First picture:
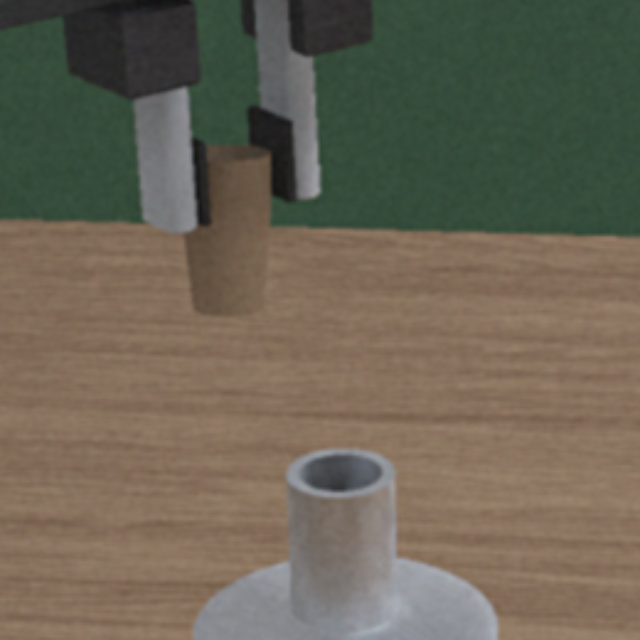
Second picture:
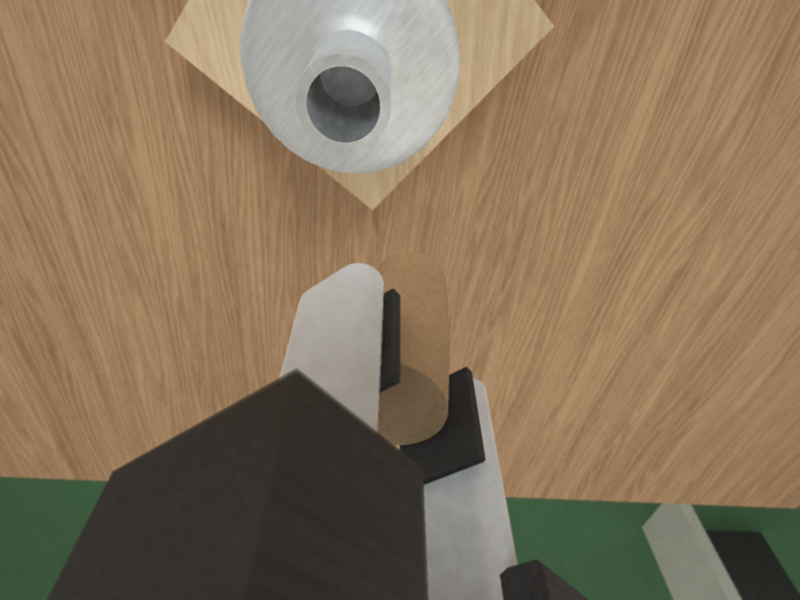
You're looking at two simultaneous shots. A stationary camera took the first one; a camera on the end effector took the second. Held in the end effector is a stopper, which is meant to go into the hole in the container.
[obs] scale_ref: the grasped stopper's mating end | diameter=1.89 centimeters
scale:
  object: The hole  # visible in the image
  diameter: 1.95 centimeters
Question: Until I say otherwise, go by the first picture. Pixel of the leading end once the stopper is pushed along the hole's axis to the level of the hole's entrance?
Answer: (237, 505)

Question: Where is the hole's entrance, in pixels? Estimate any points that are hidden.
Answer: (340, 472)

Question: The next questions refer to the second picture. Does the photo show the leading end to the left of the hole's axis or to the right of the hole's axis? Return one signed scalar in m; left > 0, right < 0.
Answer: -0.0175

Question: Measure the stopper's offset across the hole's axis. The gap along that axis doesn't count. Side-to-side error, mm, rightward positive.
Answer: 17.5 mm

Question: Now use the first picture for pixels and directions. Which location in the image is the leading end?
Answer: (228, 308)

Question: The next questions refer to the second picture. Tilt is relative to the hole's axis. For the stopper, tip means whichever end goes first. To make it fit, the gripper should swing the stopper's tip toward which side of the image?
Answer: Left

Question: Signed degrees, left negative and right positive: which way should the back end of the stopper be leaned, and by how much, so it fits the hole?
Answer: +9°

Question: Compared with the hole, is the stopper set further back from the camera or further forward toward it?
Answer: Further back

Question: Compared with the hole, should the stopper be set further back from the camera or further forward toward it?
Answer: Further forward

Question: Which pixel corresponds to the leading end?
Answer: (410, 282)

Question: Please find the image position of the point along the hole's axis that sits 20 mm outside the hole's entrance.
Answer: (337, 131)

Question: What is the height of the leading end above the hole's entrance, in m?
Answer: 0.0487 m

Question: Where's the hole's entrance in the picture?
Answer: (343, 106)

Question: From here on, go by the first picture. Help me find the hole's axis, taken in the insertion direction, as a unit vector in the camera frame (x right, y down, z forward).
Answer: [0.02, 0.91, 0.42]

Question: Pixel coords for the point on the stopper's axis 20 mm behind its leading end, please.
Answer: (226, 218)

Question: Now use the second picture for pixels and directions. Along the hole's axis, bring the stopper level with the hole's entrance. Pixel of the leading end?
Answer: (403, 186)

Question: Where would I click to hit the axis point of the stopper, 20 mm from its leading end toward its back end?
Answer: (397, 344)

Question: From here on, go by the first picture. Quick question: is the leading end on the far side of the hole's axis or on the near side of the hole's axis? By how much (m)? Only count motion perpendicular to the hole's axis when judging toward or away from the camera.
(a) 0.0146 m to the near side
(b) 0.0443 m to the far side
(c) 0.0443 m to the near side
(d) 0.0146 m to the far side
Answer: a
